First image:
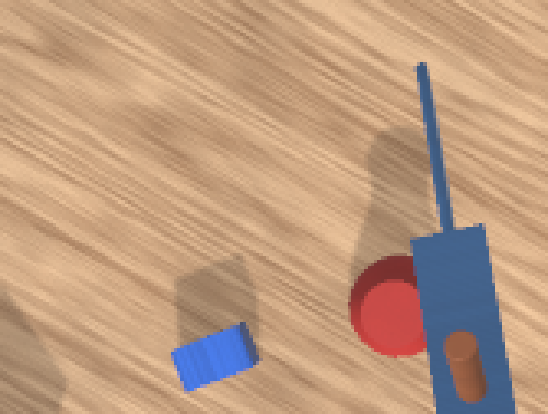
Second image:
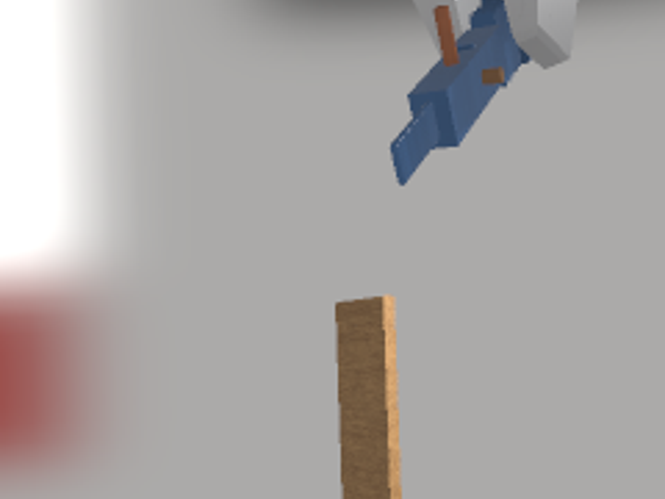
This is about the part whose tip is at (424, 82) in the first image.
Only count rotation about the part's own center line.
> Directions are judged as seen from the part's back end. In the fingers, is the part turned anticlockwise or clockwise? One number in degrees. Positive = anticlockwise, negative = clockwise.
14

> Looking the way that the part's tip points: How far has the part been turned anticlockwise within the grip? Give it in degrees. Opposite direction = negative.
14

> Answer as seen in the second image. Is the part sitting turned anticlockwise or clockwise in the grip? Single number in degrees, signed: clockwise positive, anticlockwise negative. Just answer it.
14

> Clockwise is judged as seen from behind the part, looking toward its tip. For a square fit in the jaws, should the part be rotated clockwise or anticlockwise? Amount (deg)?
clockwise, 14°
